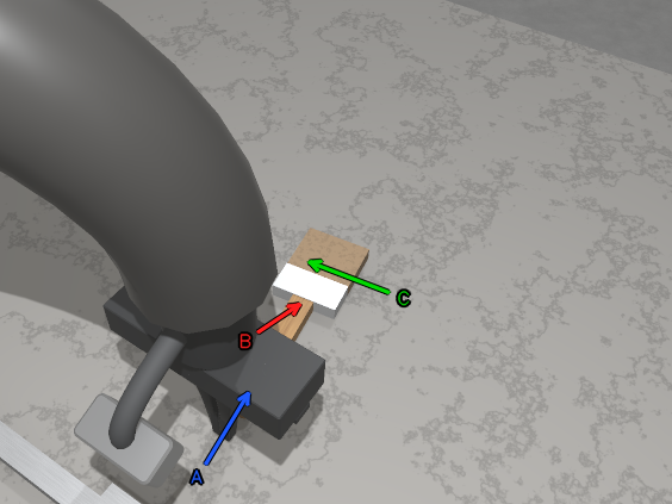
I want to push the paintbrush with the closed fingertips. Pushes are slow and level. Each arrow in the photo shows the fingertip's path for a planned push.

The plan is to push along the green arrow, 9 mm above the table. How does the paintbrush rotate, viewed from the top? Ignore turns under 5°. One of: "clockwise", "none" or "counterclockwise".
counterclockwise
